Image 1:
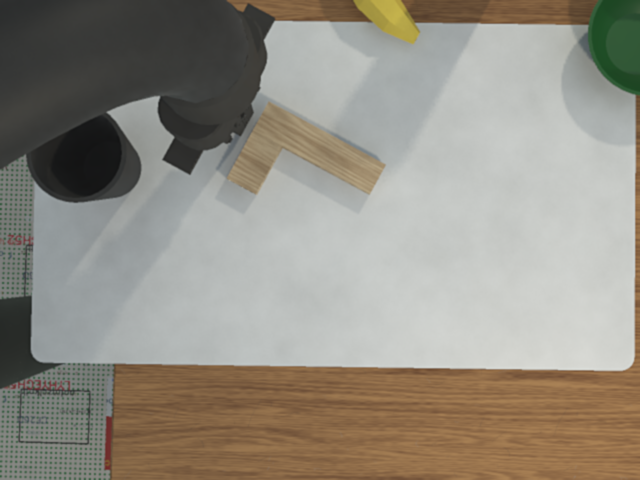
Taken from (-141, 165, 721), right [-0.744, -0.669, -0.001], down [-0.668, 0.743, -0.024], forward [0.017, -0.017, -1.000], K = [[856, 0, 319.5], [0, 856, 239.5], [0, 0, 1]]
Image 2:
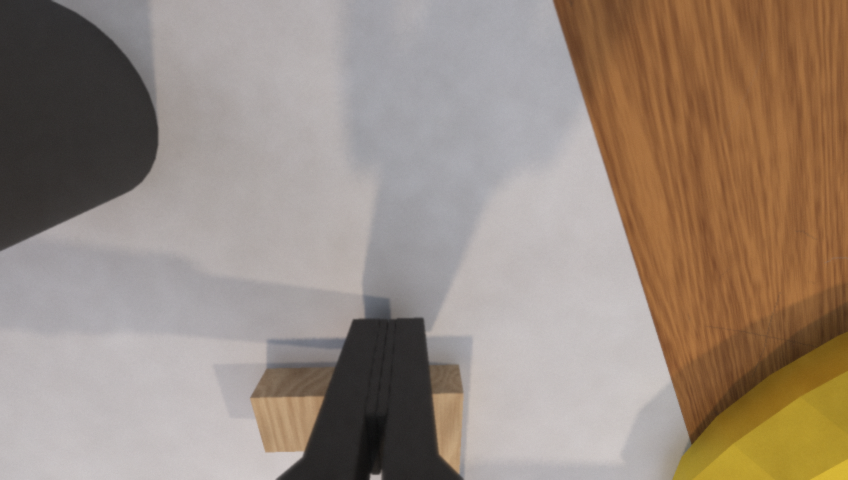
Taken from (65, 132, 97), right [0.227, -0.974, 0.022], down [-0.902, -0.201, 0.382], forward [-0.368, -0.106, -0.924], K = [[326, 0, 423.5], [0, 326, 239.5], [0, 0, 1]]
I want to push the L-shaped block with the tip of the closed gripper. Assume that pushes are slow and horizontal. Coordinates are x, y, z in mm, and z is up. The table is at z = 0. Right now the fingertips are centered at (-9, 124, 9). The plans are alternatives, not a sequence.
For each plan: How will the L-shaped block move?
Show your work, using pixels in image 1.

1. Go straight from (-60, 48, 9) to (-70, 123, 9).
Center of mass: (300, 152)
Path: (342, 91) to (291, 166)
The line of the push goes through the center of mass.
That leaves almost no lever to turn it.
Answer: It slides along with almost no turn.

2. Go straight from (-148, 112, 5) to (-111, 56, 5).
Center of mass: (300, 152)
Path: (369, 219) to (380, 139)
Looking along the push, its line passes 65 mm right of the center of mass.
Pushing on the right turns it counterclockwise.
Answer: It slides, and turns counterclockwise by about 40° (seen from above).

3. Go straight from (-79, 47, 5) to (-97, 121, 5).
Center of mass: (300, 152)
Path: (359, 107) to (316, 185)
Looking along the push, its line passes 25 mm left of the center of mass.
Pushing on the left turns it clockwise.
Answer: It slides, and turns clockwise by about 40° (seen from above).

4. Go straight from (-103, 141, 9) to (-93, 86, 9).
Center of mass: (300, 152)
Path: (306, 208) to (341, 151)
Looking along the push, its line passes 29 mm right of the center of mass.
Pushing on the right turns it counterclockwise.
Answer: It slides, and turns counterclockwise by about 30° (seen from above).

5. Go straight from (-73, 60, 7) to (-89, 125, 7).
Center of mass: (300, 152)
Path: (345, 112) to (306, 183)
Looking along the push, its line passes 17 mm left of the center of mass.
Pushing on the left turns it clockwise.
Answer: It slides, and turns clockwise by about 30° (seen from above).
